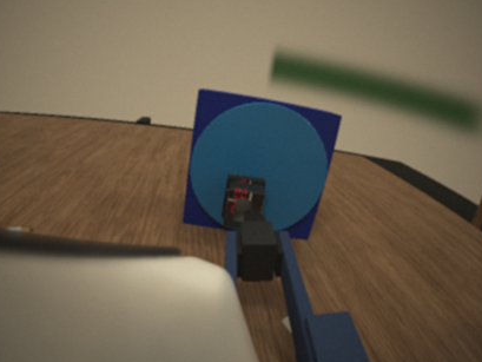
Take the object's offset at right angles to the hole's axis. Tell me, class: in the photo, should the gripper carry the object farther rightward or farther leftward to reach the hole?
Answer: It should carry it farther leftward.

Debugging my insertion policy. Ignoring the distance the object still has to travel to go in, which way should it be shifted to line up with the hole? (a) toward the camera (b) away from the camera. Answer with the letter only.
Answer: b

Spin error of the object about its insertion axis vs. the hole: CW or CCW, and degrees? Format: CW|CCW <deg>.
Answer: CCW 9

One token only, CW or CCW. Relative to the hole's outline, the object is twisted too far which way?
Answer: CCW
